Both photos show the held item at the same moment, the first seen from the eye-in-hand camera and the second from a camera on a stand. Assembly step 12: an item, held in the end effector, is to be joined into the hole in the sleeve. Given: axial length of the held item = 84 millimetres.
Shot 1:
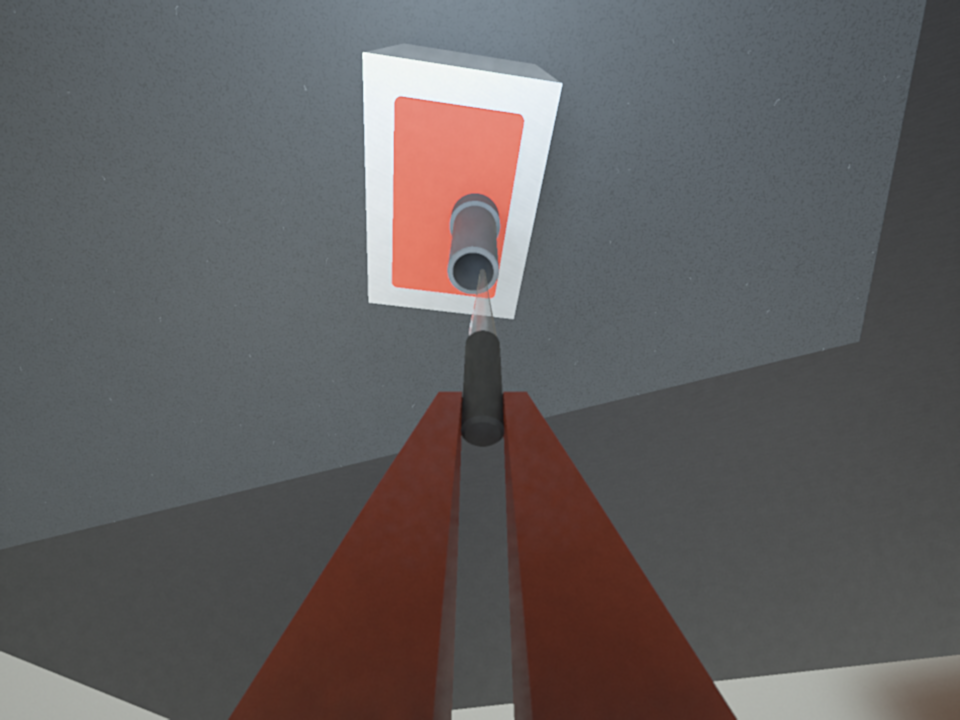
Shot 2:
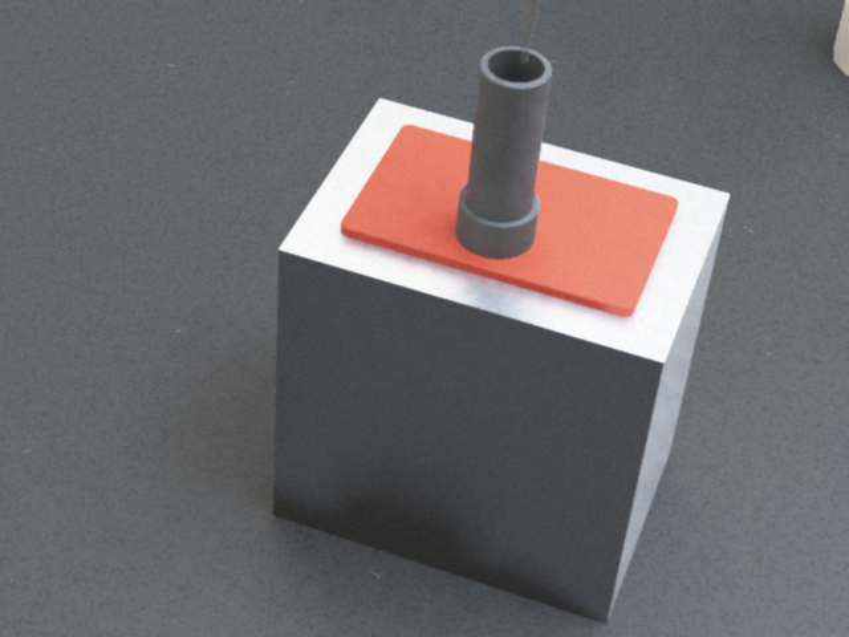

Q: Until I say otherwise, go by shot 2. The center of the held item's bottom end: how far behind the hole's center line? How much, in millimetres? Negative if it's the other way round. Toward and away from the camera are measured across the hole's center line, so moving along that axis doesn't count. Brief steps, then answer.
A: Shot 2: tip at (523, 62), hole at (516, 66)
Shot 1: tip at (482, 271), hole at (473, 272)
Let g be the gap along the axis, d the offset away from shot 2's camera, and s the offset to the right in shot 2
s ≈ 1.9 mm
In shot 2 it looks 1.3 mm out along the axis: 0.83 g + 0.56 d = 1.3
In shot 1 it looks 3.6 mm across the axis (right is positive): -0.99 d - 0.15 s = 3.6
Solving: g = 4.2 mm, d = -3.9 mm
Answer: -3.9
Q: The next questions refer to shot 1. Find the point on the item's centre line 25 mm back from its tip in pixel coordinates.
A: (482, 304)
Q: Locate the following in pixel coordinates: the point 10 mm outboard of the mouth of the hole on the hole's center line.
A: (472, 283)
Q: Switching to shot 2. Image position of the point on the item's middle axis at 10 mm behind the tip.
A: (527, 31)
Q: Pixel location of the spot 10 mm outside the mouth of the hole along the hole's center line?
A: (519, 36)
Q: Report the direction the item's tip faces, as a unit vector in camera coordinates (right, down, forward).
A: [-0.07, 0.74, 0.67]
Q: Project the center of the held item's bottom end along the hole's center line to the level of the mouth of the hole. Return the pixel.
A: (521, 74)
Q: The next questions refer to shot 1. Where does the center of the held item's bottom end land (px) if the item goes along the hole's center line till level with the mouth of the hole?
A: (482, 266)
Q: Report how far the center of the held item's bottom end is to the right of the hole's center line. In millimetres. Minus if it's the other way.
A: 3.6
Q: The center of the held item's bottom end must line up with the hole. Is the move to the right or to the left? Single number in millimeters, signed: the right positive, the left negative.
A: -3.6
